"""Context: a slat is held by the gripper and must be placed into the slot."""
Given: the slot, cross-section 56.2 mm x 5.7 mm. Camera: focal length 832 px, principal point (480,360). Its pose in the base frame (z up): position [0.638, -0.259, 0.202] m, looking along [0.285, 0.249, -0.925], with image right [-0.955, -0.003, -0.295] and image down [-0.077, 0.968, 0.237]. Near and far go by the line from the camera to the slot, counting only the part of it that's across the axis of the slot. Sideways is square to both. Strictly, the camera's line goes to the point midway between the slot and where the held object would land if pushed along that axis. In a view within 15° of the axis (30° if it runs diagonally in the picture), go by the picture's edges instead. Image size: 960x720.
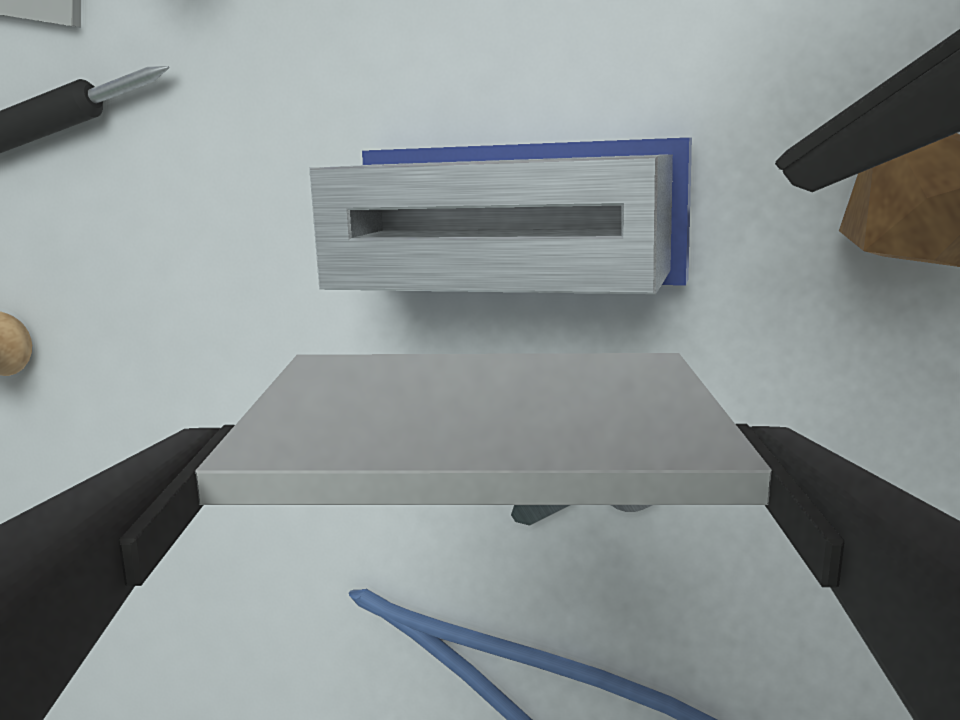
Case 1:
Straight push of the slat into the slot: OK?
No. Swing the slat's rear end 9° up in the image and 13° away from the camera, pivoting on its leading end. Move the slat 22 mm up in the image and 7 mm away from the camera. Then push it straight in.
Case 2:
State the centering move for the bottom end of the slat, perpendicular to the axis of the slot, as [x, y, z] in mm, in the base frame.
[16.6, -15.5, 0.0]
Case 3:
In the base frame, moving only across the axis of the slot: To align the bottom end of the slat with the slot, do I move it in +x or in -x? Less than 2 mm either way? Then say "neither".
+x
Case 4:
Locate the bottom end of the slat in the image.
(487,365)
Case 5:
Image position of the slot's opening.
(478,222)
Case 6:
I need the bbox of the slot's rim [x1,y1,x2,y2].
[348, 205, 621, 238]
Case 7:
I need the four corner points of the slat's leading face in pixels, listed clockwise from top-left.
(297,354), (678,352), (677,376), (298,378)
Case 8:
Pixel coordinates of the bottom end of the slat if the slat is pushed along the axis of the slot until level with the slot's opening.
(558,304)
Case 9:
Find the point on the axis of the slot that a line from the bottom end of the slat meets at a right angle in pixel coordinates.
(376,251)
